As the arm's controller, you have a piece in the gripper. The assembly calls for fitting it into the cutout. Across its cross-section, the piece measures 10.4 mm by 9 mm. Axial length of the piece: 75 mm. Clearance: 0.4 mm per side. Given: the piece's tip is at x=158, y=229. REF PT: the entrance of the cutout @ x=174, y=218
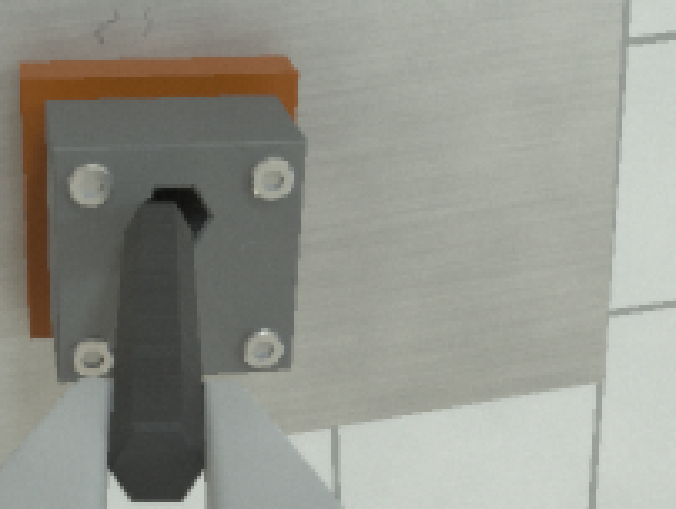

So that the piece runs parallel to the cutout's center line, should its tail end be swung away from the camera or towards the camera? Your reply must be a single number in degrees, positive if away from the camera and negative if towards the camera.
7
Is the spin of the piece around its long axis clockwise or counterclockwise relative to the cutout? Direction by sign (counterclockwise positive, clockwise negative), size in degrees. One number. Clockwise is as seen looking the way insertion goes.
0
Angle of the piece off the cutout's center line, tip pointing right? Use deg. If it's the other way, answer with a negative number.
6
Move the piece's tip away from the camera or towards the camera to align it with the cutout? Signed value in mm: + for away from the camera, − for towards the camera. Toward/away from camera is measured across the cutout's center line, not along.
-0.6
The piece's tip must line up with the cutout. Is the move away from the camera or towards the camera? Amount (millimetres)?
towards, 0.6 mm
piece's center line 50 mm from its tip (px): x=157, y=363
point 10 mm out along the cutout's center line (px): x=183, y=245
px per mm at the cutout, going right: 6.5
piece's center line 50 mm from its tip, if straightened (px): x=212, y=397
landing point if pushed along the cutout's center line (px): x=157, y=227
